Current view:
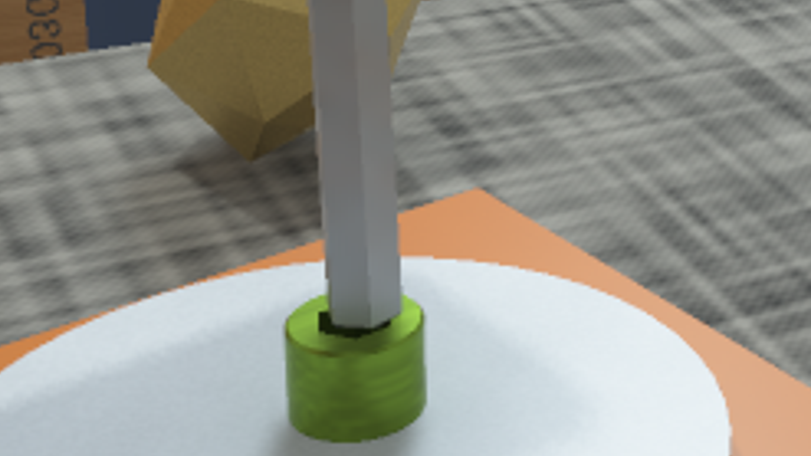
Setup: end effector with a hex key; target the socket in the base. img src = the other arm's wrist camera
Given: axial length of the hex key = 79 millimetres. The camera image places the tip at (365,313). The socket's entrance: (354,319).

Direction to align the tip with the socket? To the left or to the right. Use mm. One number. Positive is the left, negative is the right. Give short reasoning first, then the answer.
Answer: Tip at (365,313), socket at (354,319)
Gap along the axis ≈ 0.2 mm
Pushed straight in, it lands at (365,315)
Its miss has a component of 10.7 px to the right
Scale that way ≈ 9.68 px/mm
Offset = 10.7 / 9.68 = 1.1 mm
Final answer: 1.1
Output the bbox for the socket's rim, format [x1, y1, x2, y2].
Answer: [318, 300, 391, 338]
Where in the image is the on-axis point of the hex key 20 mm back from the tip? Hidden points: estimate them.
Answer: (355,149)
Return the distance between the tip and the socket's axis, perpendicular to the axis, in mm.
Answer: 1.3 mm
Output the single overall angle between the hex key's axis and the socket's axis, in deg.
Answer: 1°
